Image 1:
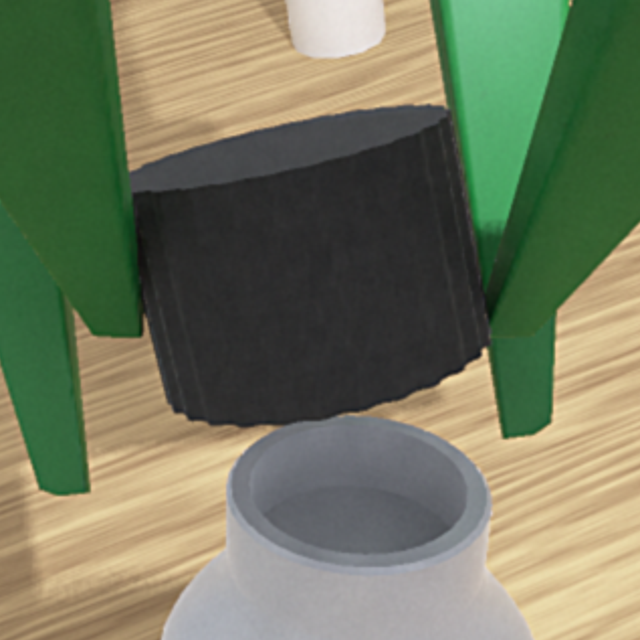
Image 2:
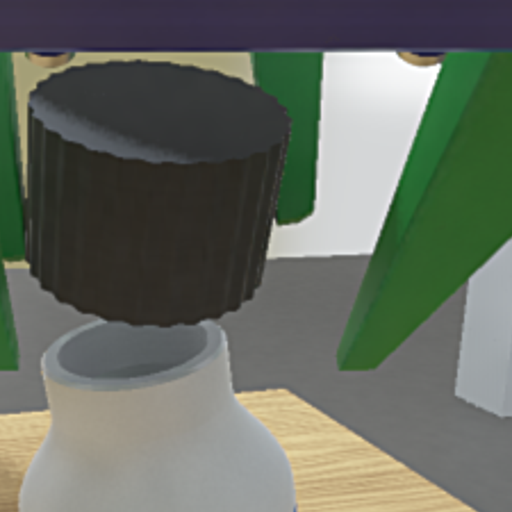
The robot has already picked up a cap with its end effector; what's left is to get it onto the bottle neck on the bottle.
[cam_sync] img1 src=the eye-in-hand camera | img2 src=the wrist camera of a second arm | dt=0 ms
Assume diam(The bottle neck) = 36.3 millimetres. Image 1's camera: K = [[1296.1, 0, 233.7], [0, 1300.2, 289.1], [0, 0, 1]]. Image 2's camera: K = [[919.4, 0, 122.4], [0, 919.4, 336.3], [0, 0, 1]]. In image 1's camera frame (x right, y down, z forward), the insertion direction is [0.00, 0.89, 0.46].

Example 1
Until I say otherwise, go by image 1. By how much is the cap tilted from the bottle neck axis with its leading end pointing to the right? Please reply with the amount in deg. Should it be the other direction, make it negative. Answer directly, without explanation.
14
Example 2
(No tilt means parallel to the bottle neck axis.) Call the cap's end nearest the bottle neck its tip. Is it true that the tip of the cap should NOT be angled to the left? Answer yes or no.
no
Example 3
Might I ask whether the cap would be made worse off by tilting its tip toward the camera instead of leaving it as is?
Yes
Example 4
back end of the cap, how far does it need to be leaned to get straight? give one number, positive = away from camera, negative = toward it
-12°
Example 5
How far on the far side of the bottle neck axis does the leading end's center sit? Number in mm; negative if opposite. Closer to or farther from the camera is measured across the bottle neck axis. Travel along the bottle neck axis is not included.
2.1
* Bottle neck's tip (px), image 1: [358, 484]
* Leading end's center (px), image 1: [326, 362]
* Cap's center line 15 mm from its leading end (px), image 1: [303, 253]
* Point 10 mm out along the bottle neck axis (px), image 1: [361, 423]
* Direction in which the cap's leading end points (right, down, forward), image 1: [0.22, 0.95, 0.23]
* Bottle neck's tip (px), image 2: [132, 345]
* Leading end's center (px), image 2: [144, 258]
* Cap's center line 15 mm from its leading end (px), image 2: [152, 184]
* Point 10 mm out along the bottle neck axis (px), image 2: [125, 297]
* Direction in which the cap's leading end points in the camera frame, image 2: [-0.08, 0.81, 0.59]
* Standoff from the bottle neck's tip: 17.9 mm
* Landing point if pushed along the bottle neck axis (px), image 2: [157, 347]
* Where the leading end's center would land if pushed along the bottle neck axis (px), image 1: [322, 473]
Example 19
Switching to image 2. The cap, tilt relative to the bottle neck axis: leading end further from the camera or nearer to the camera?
Further
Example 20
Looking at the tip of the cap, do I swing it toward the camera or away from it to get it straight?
Toward
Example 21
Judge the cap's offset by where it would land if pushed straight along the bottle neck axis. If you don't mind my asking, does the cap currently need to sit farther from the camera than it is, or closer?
farther
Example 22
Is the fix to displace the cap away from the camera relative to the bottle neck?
Yes
